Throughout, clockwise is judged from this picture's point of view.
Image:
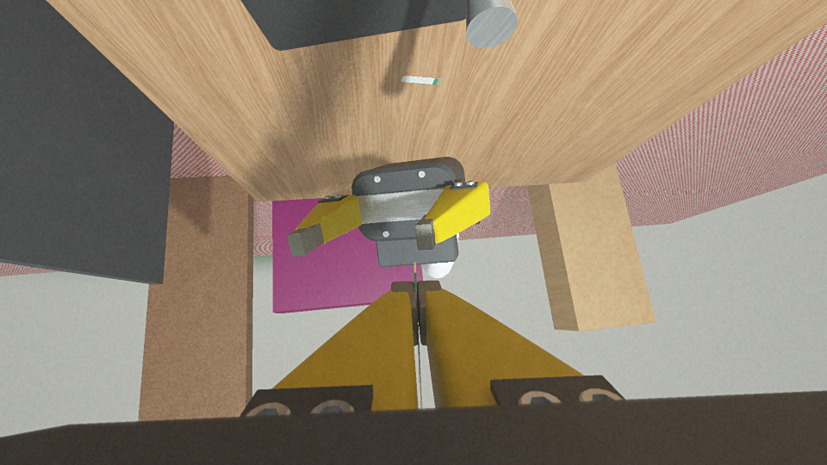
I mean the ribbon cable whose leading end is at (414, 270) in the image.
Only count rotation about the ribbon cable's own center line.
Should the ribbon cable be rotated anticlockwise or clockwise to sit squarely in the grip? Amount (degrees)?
Clockwise, 1 degree
